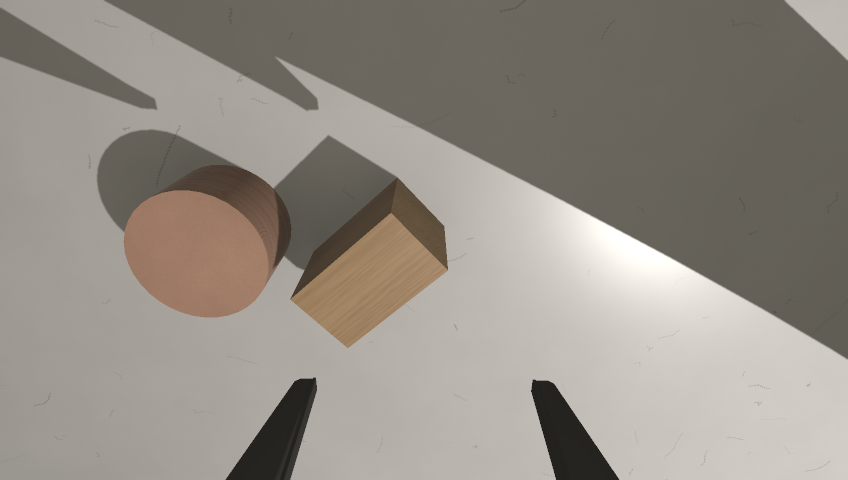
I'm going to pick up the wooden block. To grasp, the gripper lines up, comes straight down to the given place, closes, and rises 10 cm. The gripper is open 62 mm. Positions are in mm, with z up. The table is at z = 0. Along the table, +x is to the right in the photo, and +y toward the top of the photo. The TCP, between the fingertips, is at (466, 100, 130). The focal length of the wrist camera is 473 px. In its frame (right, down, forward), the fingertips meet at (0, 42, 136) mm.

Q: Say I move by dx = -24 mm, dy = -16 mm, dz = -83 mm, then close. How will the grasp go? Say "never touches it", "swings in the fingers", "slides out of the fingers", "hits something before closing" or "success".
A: hits something before closing

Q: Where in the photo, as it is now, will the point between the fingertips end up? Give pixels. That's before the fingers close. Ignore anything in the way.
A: (372, 286)

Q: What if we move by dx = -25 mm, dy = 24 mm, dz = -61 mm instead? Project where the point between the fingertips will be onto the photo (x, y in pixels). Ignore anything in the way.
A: (361, 225)

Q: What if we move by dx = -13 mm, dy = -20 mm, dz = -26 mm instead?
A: (389, 376)

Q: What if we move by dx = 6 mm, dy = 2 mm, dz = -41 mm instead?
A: (440, 302)

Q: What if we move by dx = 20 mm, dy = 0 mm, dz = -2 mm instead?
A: (491, 380)

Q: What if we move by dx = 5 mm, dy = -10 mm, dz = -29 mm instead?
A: (438, 350)

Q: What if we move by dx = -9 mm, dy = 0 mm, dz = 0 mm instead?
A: (391, 384)

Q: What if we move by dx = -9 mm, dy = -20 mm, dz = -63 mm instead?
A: (403, 317)
